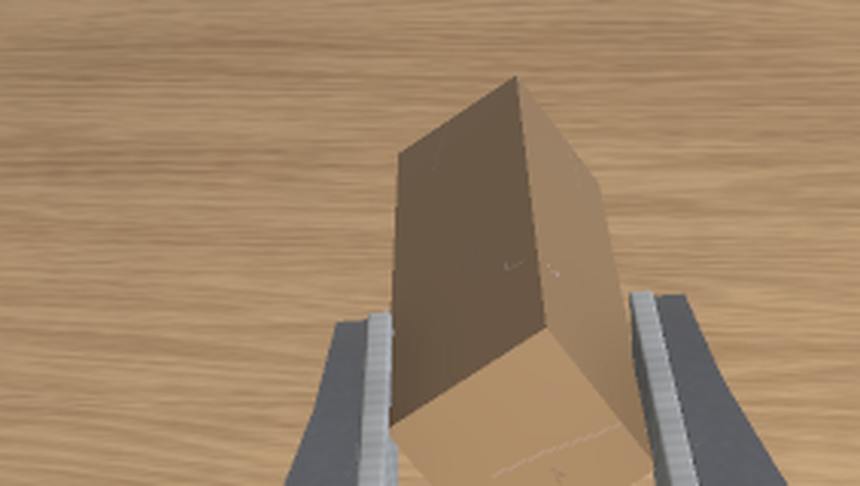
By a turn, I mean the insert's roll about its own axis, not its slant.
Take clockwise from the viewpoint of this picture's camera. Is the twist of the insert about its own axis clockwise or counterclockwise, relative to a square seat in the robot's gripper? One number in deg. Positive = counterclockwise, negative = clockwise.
31
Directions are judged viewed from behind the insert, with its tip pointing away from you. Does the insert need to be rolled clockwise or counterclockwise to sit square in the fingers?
Clockwise
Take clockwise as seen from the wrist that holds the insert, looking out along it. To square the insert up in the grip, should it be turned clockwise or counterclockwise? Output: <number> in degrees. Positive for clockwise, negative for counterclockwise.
31
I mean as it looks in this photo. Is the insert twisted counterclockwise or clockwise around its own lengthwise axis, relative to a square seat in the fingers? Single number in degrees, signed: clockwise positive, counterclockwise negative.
-31
